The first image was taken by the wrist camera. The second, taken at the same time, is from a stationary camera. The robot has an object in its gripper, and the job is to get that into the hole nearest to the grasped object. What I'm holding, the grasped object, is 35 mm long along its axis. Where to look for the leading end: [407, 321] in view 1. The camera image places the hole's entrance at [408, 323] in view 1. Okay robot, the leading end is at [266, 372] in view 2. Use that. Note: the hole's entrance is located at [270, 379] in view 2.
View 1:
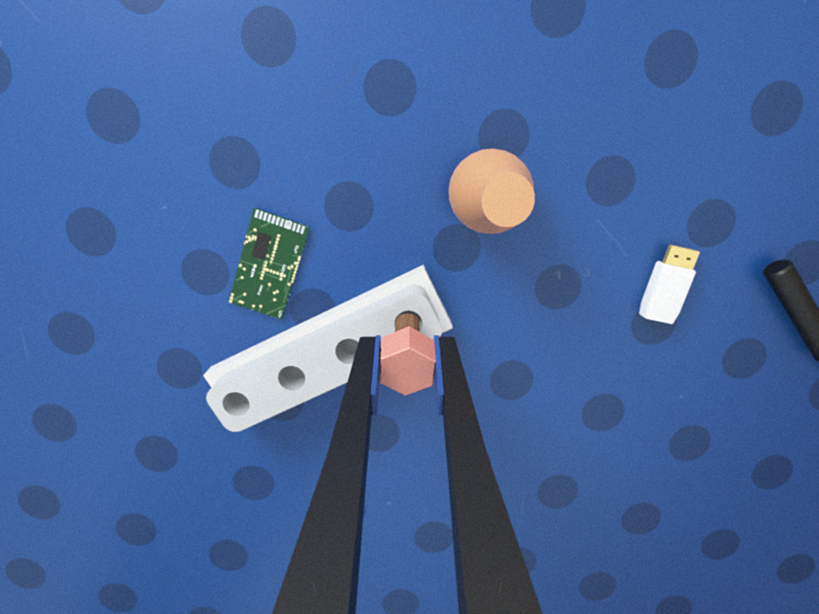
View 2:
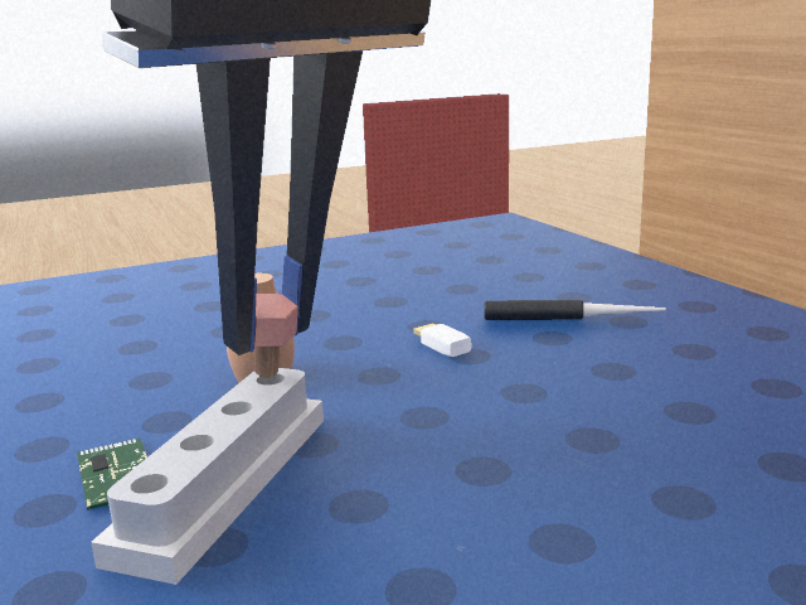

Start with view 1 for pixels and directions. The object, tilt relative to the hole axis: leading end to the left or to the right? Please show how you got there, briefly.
Leading end at [407, 321]
30 mm back along its center line: [407, 364]
If it were straight, that would be at [408, 348]
The difference has a component of 2.3 px to the left
At about 2.59 px/mm, that's 2.3 / 2.59 = 0.9 mm
Its tail end leans asin(0.9 / 30) = 2° that way, so its leading end points to the right
Final answer: right
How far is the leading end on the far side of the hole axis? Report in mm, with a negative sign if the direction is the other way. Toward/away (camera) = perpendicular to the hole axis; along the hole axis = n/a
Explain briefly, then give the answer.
View 1: leading end at [407, 321], hole at [408, 323]
View 2: leading end at [266, 372], hole at [270, 379]
Let g be the gap along the axis, d the offset away from view 1's camera, and s the offset to the right in view 1
s ≈ -0.5 mm
In view 1 it looks -1.0 mm out along the axis: 0.34 g + 0.94 d = -1.0
In view 2 it looks 3.0 mm out along the axis: 0.92 g - 0.31 d + 0.24 s = 3.0
Solving: g = 2.7 mm, d = -2.0 mm
Final answer: -2.0
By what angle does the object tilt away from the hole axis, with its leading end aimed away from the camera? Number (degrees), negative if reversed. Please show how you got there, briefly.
If it were straight, the object would be seen about 20° from end-on
It's seen about 34° from end-on
Its tail end leans 34 - 20 = 14° further from the camera, so its leading end points nearer to the camera
Final answer: -14
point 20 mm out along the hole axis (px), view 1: [409, 340]
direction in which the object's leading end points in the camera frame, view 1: [0.00, -0.53, 0.85]
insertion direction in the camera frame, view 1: [-0.02, -0.31, 0.95]
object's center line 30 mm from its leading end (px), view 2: [269, 315]
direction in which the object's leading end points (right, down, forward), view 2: [-0.13, 0.87, 0.48]
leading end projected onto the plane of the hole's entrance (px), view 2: [266, 378]
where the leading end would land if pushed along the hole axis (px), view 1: [407, 319]
